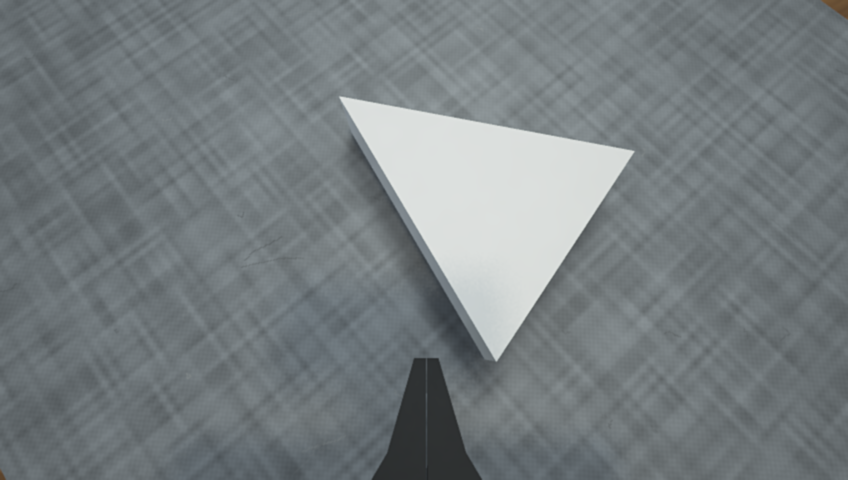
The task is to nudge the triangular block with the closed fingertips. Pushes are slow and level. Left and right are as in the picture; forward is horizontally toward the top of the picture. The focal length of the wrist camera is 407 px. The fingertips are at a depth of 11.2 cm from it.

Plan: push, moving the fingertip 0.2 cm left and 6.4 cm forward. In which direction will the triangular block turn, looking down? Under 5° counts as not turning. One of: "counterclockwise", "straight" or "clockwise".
clockwise

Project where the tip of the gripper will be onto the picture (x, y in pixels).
(418, 165)

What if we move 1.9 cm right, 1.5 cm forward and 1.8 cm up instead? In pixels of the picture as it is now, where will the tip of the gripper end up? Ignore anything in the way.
(506, 321)
